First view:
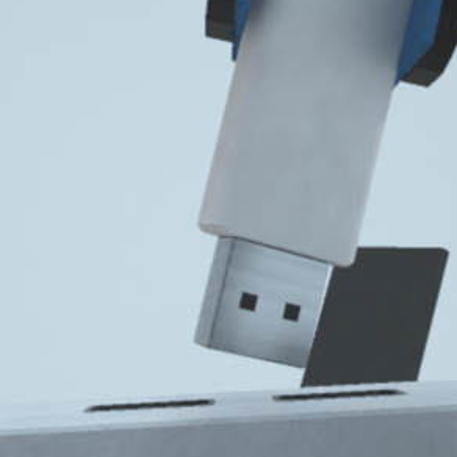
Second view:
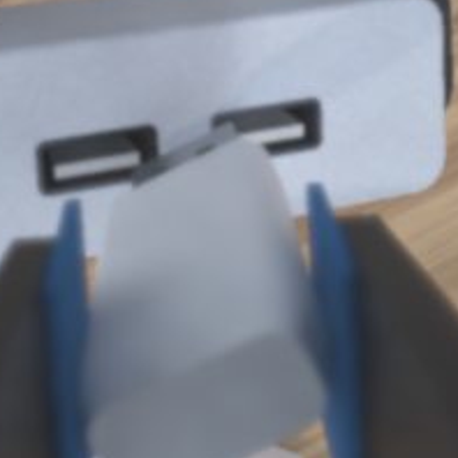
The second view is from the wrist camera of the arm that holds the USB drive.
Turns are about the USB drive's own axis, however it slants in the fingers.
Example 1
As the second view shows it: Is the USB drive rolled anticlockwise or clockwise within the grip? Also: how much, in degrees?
anticlockwise, 23°
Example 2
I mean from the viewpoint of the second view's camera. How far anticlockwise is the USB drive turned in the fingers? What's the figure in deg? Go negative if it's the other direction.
23
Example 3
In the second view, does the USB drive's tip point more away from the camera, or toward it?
away
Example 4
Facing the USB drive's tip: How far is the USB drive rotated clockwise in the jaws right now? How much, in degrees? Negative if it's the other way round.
23
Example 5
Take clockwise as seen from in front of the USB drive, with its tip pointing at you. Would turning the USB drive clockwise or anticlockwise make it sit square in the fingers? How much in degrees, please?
anticlockwise, 23°
